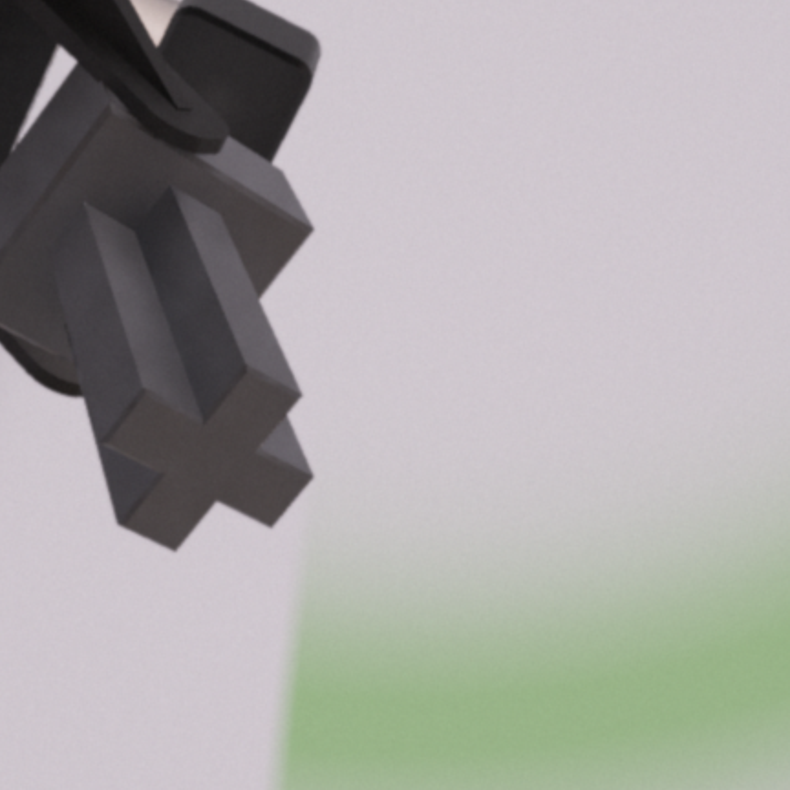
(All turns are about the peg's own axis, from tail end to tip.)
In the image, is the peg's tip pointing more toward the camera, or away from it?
toward
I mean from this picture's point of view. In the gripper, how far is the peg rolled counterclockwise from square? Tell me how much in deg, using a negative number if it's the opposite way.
-13
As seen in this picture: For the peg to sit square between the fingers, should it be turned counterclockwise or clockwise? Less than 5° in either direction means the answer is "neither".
counterclockwise
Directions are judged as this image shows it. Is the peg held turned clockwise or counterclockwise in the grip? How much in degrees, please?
13° clockwise
